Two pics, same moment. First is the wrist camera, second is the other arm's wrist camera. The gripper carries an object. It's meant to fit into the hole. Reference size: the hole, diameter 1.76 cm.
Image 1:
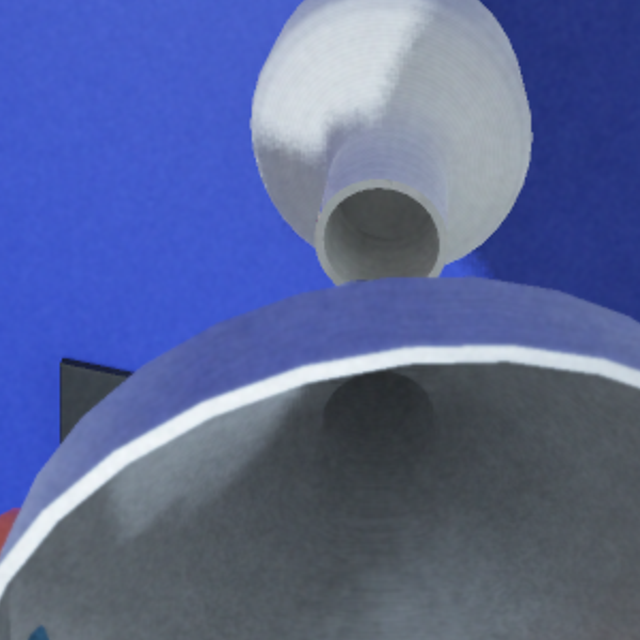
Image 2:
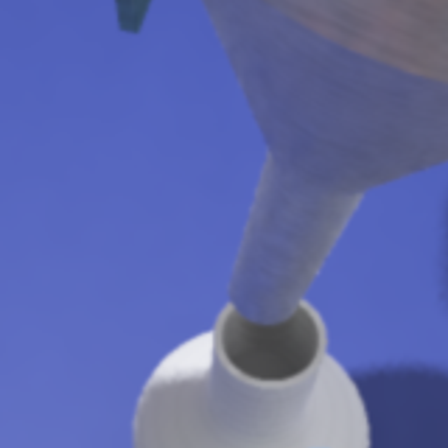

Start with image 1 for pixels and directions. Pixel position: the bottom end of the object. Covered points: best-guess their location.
(360, 319)

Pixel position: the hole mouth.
(381, 244)

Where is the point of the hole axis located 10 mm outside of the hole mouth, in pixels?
(378, 275)

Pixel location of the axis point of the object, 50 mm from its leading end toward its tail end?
(398, 530)

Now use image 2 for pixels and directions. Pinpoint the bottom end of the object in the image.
(262, 294)

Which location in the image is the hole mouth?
(270, 337)

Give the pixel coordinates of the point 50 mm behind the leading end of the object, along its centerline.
(384, 16)

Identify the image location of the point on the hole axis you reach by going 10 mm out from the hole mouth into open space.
(276, 307)

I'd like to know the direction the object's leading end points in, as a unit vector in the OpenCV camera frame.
[-0.16, 0.45, 0.88]

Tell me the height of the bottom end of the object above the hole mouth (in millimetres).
17.3 mm

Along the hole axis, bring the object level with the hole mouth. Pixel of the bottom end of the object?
(253, 347)

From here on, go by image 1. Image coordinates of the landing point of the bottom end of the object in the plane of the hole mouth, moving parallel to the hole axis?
(368, 261)

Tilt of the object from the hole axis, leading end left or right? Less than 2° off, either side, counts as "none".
Left

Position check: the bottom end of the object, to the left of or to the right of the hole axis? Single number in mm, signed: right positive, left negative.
-1.7

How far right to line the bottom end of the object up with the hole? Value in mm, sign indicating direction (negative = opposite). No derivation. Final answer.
1.7

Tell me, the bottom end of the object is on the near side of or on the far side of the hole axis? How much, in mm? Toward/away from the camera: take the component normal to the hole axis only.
Far side, 3.2 mm

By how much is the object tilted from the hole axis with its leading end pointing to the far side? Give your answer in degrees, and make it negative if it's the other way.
8.6

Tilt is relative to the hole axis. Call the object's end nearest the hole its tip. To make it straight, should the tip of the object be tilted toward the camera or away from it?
The tip should be tilted 8.6° toward the camera.

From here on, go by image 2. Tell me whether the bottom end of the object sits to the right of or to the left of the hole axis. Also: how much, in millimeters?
Left, 2.5 mm

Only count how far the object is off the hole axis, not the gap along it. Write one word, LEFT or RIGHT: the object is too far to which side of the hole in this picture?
LEFT
